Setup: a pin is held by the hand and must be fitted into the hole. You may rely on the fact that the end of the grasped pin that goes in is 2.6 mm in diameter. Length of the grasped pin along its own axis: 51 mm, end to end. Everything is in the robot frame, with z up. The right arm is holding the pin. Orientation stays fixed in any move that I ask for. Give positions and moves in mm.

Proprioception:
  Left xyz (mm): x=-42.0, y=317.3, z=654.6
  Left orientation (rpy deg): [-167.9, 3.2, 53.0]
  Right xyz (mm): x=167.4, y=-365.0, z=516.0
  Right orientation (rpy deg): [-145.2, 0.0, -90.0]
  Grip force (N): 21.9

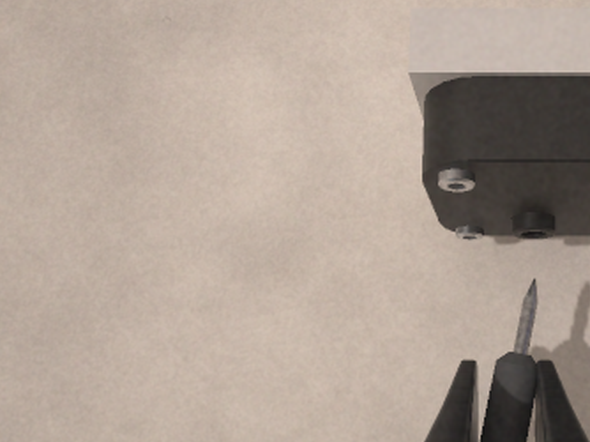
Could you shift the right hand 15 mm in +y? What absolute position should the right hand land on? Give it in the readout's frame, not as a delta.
x=167.4, y=-350.0, z=516.0
